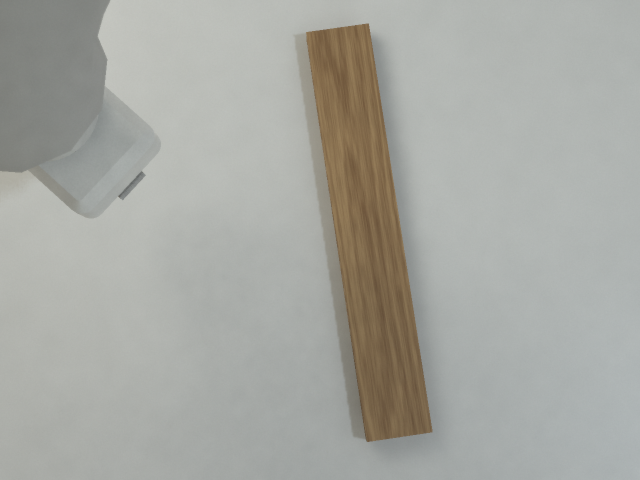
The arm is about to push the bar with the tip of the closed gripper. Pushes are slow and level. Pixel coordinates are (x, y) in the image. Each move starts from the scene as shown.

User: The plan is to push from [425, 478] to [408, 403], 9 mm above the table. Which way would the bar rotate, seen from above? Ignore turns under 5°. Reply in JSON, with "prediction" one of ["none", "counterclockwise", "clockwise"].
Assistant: {"prediction": "none"}

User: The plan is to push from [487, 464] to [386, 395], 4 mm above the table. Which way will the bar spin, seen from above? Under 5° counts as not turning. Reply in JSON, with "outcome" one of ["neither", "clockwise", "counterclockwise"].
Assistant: {"outcome": "clockwise"}

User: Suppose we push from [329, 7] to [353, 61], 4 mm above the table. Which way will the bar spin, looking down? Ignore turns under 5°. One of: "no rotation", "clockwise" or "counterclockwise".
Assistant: no rotation

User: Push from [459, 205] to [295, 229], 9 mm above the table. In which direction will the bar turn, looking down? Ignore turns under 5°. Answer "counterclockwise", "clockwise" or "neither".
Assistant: counterclockwise

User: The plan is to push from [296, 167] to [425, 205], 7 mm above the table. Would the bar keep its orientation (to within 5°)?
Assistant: No.

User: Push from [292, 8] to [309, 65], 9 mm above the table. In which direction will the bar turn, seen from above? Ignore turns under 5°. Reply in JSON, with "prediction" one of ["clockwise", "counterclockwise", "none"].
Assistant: {"prediction": "none"}

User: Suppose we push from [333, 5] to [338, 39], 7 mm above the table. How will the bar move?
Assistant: It slides along with almost no turn.
